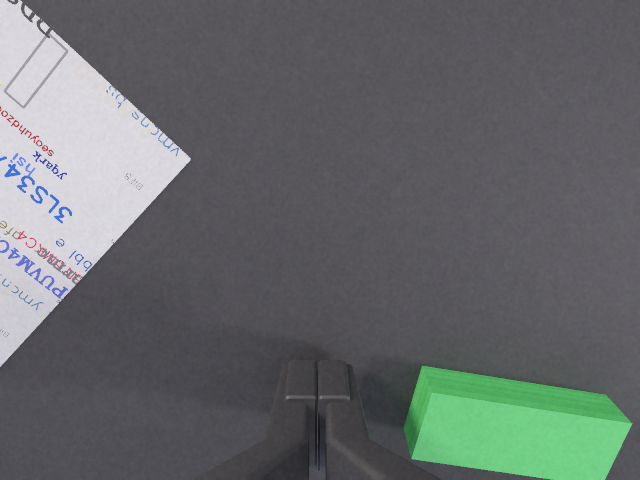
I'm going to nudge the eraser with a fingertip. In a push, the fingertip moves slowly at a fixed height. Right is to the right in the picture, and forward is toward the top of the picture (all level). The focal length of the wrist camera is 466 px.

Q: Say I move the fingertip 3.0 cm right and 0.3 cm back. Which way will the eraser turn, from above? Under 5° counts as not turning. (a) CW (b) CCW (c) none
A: c

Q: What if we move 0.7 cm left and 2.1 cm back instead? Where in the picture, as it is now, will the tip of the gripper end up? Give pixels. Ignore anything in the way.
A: [292, 458]
